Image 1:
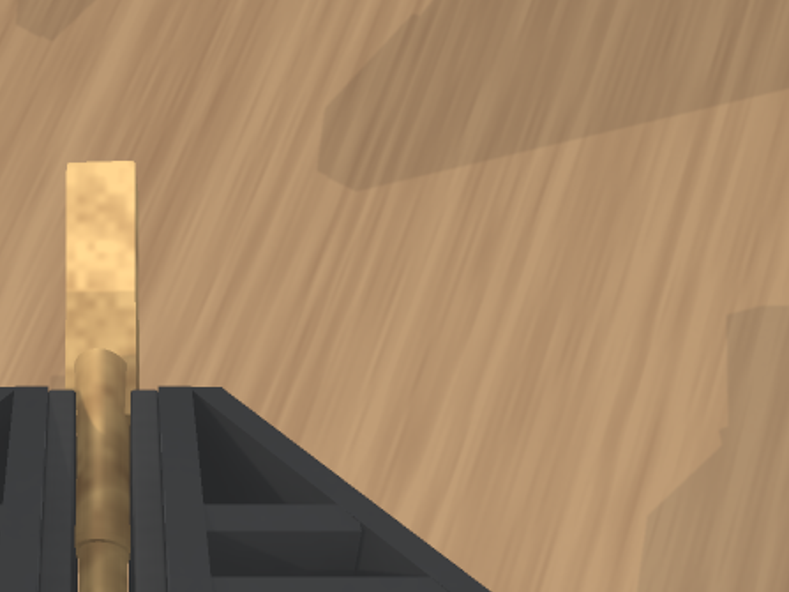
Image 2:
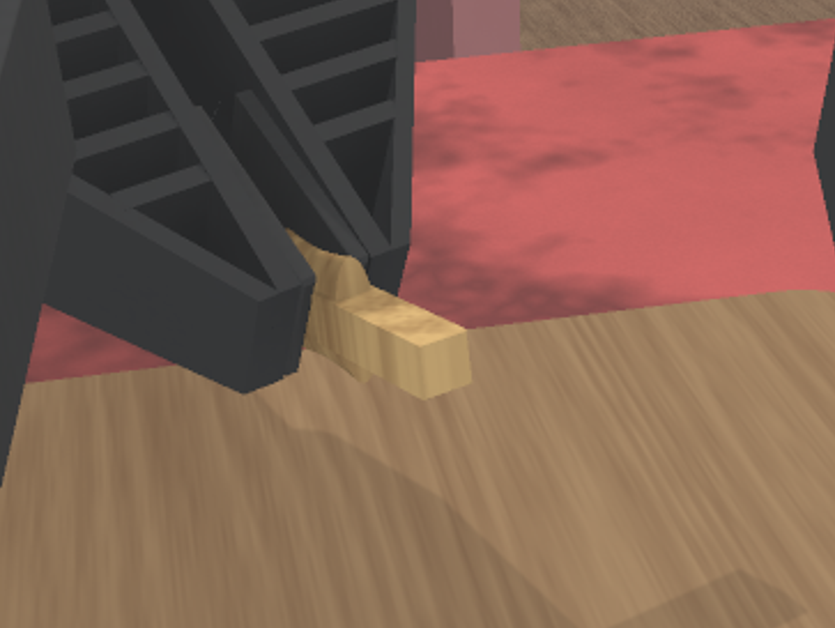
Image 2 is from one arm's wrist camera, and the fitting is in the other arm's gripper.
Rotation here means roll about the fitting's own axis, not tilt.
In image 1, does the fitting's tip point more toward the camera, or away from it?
away
